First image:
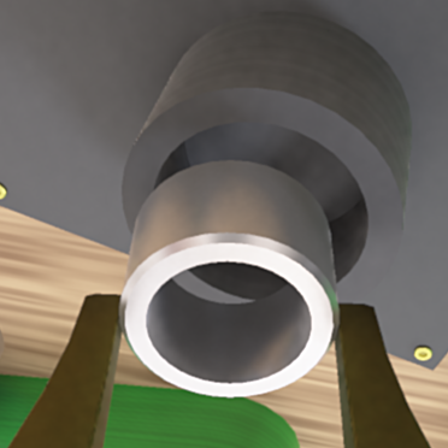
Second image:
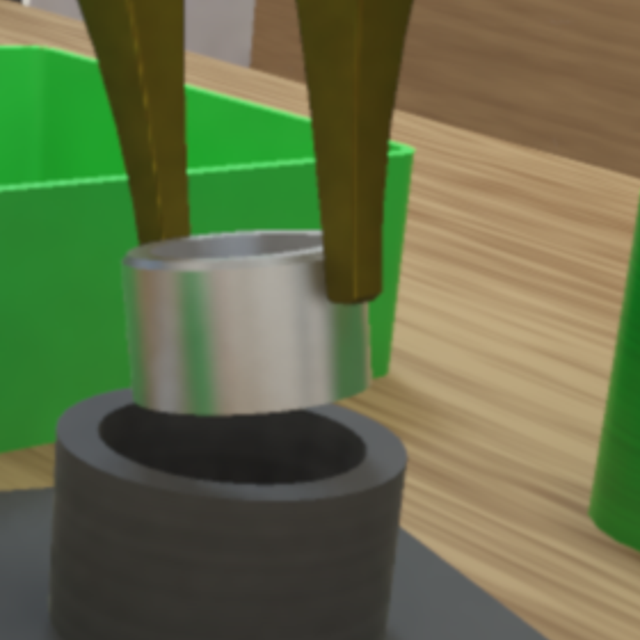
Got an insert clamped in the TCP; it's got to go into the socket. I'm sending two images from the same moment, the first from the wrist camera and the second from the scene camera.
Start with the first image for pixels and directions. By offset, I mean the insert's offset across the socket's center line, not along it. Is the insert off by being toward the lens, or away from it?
Away from the lens, 1 mm.

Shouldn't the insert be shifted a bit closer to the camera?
Yes

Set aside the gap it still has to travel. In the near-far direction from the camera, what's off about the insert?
It's too far from the camera.

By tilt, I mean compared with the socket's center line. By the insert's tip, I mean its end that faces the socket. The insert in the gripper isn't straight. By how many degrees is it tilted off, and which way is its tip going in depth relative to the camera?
5°, tip away from the camera

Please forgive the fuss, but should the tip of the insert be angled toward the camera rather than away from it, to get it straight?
Yes

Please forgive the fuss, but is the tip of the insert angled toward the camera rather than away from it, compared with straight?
No

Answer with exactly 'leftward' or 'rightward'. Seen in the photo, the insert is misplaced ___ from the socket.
leftward

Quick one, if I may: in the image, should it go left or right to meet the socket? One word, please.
right

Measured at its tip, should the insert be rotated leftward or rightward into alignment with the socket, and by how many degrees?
Rightward, 10°

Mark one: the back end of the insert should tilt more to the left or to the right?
left

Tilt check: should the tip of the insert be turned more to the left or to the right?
right
